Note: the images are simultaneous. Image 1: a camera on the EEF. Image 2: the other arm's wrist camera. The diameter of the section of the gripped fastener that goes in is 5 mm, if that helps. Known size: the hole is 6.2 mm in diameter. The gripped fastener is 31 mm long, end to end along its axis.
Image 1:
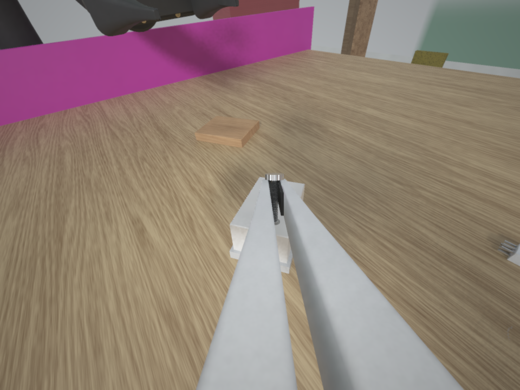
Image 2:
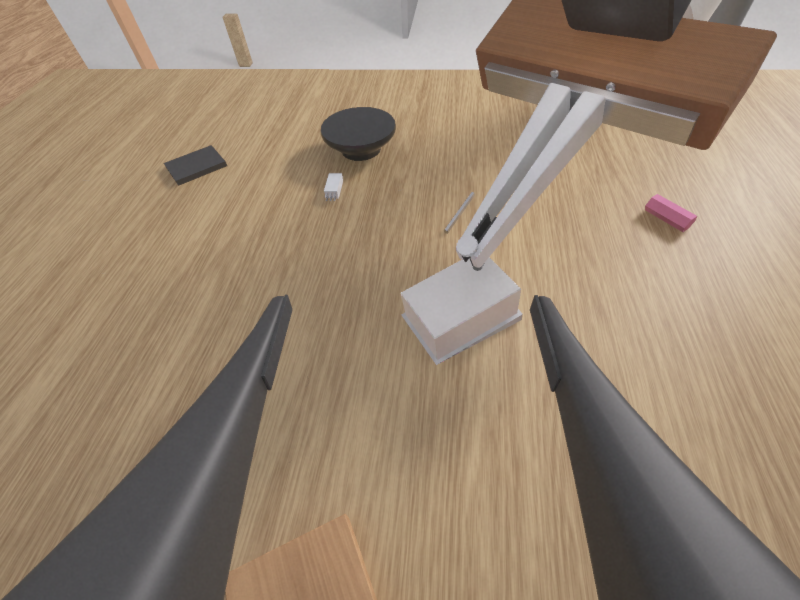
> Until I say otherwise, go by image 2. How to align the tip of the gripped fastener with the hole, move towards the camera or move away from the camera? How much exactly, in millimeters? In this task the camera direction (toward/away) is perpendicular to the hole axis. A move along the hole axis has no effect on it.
towards, 1 mm
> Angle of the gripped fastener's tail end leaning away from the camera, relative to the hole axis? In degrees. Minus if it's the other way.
-20
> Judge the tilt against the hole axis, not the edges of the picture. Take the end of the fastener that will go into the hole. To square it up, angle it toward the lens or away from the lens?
Toward the lens
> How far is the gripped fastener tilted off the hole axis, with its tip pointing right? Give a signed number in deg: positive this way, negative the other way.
15
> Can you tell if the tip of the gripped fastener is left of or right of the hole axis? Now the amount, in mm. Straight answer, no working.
right, 2 mm
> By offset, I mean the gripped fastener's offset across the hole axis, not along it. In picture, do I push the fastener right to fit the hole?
No
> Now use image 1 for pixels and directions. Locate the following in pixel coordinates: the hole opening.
[275, 221]
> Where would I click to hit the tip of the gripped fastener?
[274, 221]
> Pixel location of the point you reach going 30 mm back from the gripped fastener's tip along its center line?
[274, 175]
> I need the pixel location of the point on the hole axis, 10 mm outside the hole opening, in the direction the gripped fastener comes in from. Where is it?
[275, 210]
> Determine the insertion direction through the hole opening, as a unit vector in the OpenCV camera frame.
[0.04, 0.79, 0.61]
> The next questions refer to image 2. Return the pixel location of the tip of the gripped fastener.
[480, 263]
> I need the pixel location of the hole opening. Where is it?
[477, 266]
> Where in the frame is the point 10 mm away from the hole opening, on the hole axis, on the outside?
[477, 256]
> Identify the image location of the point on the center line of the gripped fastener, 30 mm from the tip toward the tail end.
[467, 245]
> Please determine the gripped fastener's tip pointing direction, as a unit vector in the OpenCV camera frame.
[0.43, 0.23, 0.88]
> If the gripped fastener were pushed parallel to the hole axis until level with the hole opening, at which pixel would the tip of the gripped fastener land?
[480, 265]
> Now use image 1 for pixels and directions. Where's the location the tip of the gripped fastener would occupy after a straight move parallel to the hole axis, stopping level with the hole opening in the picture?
[274, 223]
